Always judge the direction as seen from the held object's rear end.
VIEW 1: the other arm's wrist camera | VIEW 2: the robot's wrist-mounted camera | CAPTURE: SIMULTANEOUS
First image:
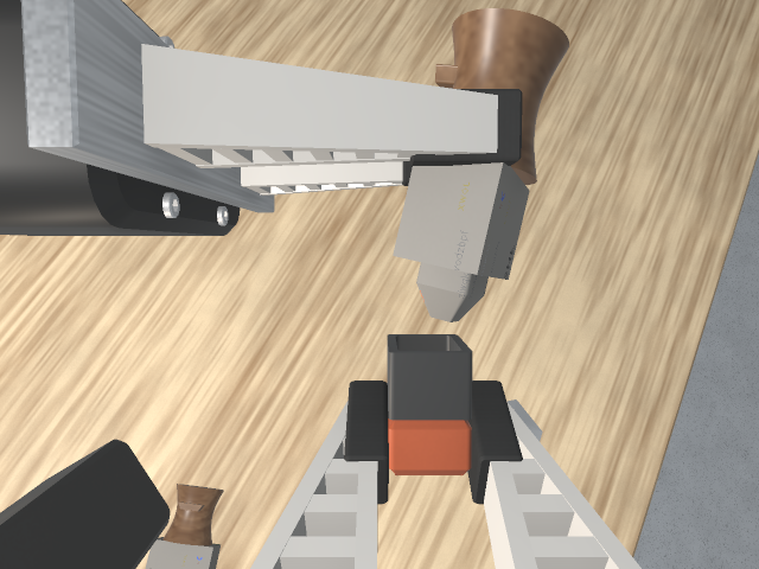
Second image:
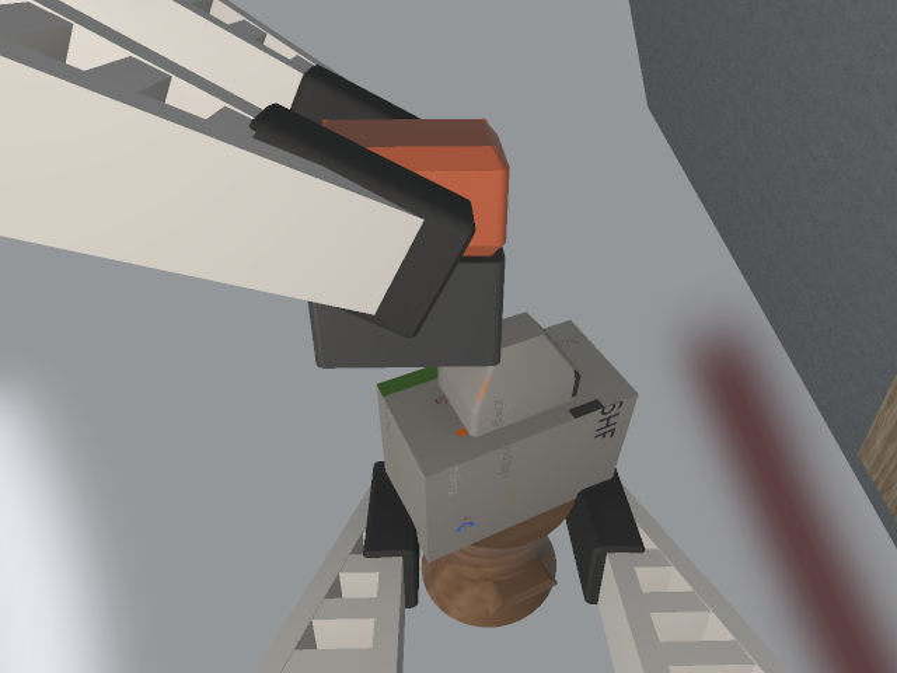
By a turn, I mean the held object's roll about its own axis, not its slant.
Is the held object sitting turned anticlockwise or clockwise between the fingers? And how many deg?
clockwise, 24 degrees
